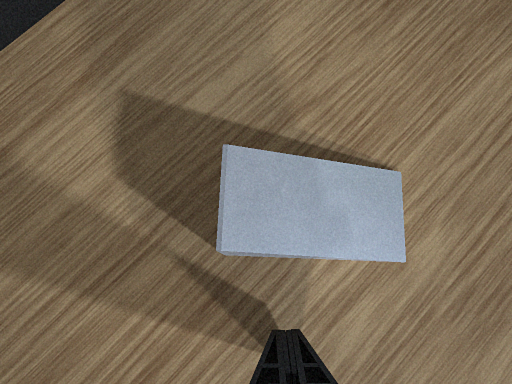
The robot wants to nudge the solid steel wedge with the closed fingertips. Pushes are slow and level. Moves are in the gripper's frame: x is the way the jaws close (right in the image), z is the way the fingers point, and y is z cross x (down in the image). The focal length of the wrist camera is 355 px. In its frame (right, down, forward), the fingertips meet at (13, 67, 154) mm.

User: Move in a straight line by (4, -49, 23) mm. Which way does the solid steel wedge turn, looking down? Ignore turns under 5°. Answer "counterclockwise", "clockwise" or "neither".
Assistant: neither

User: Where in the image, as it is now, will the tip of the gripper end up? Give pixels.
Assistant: (290, 220)

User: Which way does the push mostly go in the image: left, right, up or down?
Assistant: up

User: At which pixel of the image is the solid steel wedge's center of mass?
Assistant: (291, 208)

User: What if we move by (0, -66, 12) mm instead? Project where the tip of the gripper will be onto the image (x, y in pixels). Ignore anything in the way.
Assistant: (283, 191)

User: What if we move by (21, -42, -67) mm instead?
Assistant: (401, 364)

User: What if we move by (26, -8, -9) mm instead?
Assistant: (351, 340)
